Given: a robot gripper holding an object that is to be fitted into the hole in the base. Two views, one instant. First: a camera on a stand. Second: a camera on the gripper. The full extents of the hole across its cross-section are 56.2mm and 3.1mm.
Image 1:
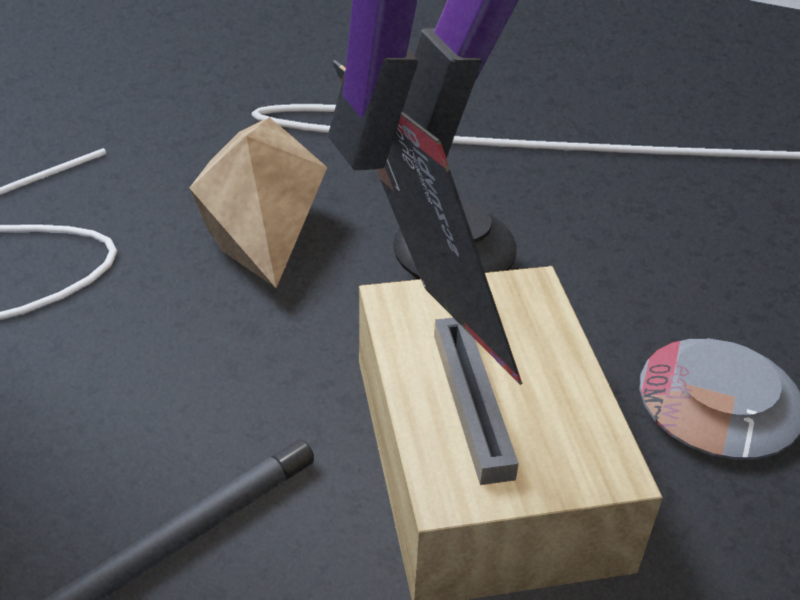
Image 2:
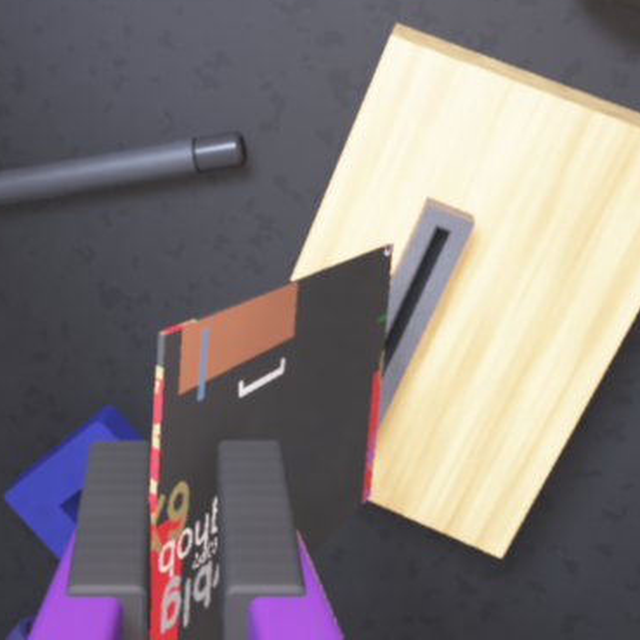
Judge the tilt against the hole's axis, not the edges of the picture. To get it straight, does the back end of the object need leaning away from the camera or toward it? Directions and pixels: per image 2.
Away from the camera

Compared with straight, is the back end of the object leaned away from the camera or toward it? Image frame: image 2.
Toward the camera

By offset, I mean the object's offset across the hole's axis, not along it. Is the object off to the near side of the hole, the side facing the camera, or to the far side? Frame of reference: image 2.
near

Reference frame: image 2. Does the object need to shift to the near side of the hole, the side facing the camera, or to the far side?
far

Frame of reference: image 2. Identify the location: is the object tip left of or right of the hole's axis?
Left

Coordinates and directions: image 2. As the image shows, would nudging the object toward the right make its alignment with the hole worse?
No

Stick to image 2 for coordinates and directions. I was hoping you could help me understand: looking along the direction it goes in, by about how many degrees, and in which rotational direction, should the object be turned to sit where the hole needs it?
19° clockwise

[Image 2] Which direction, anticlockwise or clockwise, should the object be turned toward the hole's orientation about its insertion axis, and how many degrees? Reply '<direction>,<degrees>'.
clockwise,19
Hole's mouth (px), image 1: (473, 386)
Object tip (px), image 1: (470, 333)
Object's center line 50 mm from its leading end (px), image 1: (423, 209)
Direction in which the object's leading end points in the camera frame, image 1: [0.30, 0.68, 0.67]
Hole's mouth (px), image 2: (393, 340)
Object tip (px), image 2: (380, 371)
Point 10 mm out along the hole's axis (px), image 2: (391, 357)
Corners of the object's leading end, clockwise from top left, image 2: (389, 249), (393, 249), (371, 489), (367, 488)
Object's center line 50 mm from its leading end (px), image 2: (273, 448)
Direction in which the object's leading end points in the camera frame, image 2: [0.52, -0.11, 0.85]
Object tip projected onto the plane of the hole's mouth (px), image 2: (384, 331)
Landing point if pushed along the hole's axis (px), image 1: (465, 384)
